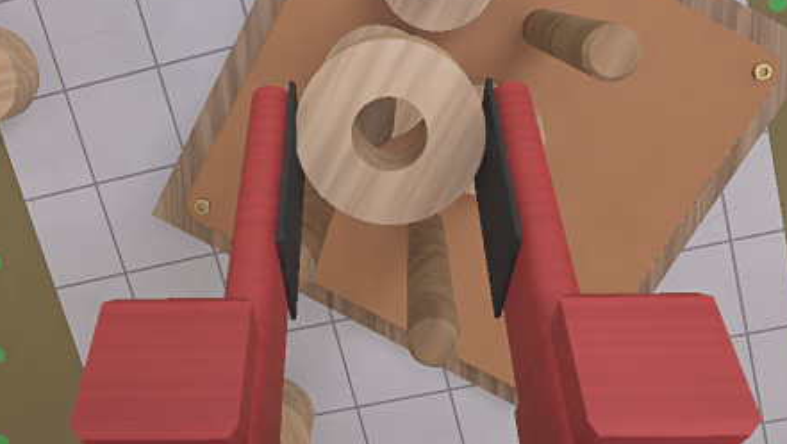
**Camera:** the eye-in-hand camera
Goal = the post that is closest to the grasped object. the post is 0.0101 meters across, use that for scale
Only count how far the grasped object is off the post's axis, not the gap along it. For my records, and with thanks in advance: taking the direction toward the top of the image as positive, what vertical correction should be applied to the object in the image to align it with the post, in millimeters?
-2.3 mm
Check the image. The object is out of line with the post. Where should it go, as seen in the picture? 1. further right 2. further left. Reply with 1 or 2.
2
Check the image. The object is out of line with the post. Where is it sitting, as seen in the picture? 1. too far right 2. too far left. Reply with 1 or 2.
1
